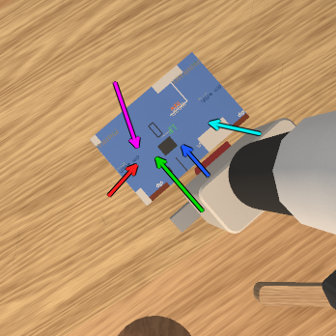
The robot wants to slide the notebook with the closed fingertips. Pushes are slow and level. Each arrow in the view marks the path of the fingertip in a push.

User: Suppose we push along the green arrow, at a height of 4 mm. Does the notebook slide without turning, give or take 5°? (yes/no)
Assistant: no
